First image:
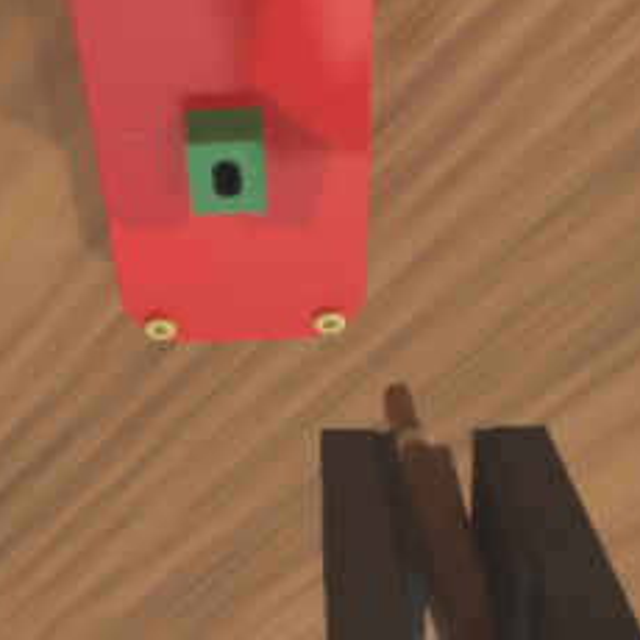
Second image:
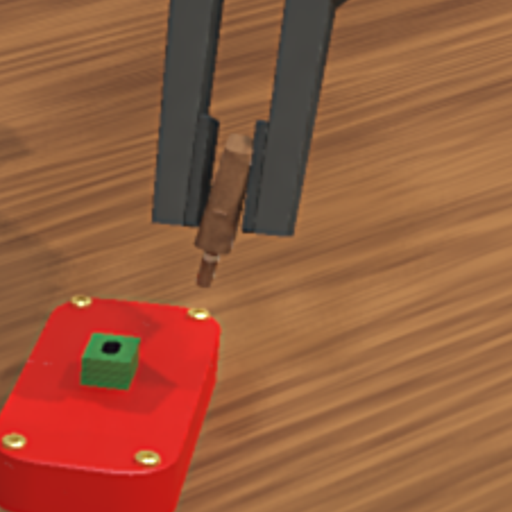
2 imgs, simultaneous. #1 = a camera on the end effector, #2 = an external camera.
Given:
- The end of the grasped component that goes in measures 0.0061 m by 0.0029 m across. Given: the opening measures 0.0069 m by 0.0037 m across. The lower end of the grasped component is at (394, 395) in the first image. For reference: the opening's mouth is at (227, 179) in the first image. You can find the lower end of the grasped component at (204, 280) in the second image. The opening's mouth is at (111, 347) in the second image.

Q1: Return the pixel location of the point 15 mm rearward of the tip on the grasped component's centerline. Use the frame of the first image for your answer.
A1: (434, 524)
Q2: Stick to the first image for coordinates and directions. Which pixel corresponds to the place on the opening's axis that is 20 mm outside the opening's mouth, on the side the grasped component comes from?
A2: (229, 311)
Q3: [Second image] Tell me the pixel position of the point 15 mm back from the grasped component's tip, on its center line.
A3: (222, 211)
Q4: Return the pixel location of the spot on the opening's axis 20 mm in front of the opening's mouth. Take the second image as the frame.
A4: (117, 255)
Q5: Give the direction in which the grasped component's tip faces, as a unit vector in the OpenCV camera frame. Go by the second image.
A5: [-0.10, 0.80, 0.59]
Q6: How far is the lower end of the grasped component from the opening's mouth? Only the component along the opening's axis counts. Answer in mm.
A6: 22.2 mm
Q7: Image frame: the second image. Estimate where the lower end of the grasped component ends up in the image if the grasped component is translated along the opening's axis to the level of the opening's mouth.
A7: (195, 386)
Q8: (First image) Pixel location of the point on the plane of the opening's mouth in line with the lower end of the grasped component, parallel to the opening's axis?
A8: (373, 245)
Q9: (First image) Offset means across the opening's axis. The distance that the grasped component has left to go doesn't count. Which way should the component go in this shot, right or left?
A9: It should go left.
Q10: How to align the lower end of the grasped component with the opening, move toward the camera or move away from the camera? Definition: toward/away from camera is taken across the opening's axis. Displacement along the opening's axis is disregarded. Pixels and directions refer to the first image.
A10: toward
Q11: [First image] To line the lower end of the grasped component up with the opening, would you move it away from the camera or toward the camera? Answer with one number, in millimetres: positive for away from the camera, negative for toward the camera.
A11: -14.6
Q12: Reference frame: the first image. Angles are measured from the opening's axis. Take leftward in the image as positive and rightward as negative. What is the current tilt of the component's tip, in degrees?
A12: 9°
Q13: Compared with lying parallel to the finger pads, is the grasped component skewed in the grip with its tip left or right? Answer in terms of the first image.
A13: left
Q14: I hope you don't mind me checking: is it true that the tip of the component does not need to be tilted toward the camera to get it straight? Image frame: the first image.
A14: Yes
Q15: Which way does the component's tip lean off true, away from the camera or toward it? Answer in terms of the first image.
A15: Toward
